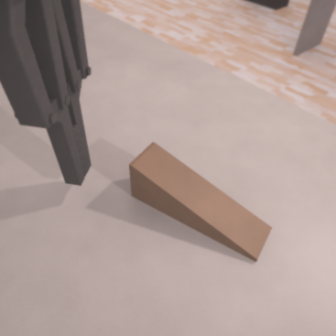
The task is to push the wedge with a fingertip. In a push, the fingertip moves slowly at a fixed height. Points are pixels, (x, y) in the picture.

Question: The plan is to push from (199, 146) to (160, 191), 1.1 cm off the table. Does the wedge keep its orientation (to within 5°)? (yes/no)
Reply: no
